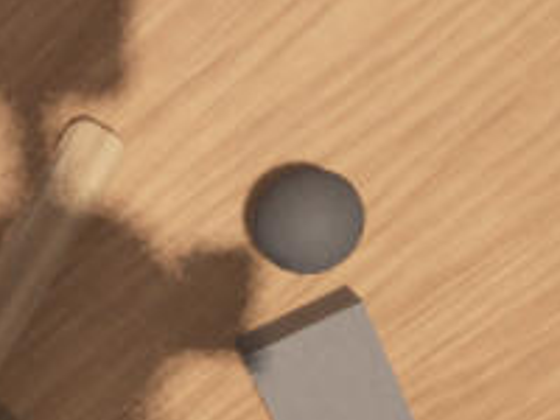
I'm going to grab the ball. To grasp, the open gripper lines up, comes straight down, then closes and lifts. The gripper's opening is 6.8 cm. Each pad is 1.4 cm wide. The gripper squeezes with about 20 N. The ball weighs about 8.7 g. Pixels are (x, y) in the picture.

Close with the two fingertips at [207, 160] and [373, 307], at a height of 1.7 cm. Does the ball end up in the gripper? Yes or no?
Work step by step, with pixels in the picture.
Way in: clear.
The fingers overlap it by 1.3 cm from their tips.
Width at the pads: 2.9 cm
Once gripped, the pads press on it about 10° from head-on.
Weight: about 8.7 g
Center of mass: [307, 221], 0.6 cm horizontally from the middle of where it's gripped
The pads can hold that.
Answer: Yes
